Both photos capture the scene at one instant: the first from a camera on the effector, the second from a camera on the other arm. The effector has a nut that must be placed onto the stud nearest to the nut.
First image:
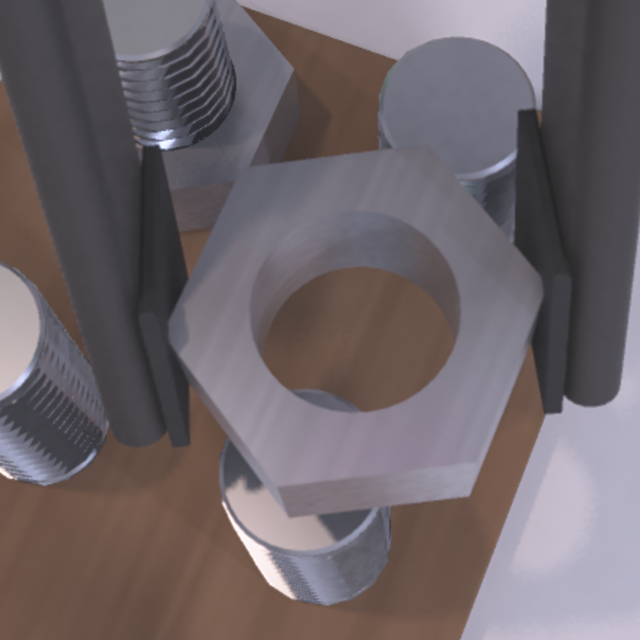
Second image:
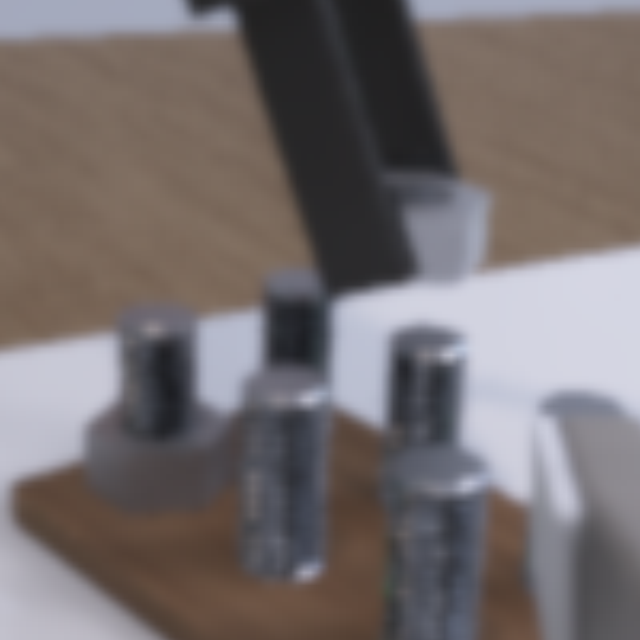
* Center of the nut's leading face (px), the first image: (359, 357)
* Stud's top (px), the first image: (302, 470)
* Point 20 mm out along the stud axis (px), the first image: (291, 430)
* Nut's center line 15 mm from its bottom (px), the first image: (355, 315)
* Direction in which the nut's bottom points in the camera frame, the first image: [0.07, 0.34, 0.94]
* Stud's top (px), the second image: (428, 338)
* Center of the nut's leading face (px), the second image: (409, 261)
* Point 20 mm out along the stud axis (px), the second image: (433, 258)
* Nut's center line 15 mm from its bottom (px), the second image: (413, 201)
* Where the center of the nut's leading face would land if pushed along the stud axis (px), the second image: (406, 322)
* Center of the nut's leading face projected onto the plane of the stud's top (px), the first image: (362, 394)
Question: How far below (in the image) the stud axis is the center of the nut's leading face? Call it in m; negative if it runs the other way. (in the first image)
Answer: -0.0087
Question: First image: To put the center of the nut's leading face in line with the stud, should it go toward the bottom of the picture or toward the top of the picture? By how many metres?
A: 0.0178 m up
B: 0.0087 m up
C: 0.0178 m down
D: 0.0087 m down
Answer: D
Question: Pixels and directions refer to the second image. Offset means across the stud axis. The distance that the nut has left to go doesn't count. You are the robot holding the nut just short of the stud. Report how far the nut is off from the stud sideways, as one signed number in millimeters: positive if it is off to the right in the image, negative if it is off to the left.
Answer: -5.5 mm
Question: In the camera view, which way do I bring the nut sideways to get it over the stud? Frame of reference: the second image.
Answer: To the right
